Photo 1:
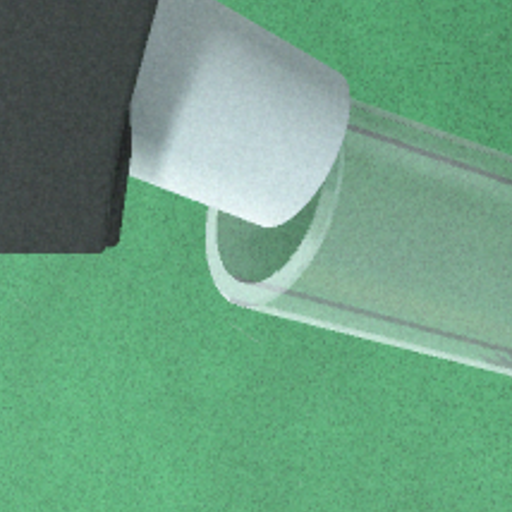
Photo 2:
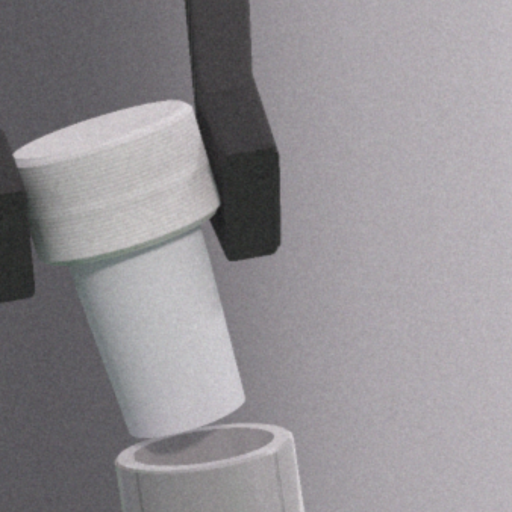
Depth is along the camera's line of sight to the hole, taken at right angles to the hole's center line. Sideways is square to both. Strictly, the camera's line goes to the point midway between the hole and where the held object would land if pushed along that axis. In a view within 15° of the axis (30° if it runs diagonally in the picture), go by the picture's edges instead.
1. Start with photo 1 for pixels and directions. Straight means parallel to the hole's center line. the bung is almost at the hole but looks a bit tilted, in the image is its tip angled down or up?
its tip is angled down.
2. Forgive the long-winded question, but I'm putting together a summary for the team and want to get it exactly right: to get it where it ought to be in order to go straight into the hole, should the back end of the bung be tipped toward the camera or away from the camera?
Toward
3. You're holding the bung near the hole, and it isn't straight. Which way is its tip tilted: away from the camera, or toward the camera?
toward
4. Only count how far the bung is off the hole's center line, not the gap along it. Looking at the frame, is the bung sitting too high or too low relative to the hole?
Too high
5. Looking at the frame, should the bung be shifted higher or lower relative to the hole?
Lower
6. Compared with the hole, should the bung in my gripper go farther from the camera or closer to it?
It should go farther from the camera.
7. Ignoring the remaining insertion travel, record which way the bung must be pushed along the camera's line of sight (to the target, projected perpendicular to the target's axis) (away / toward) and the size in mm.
Away, 7 mm
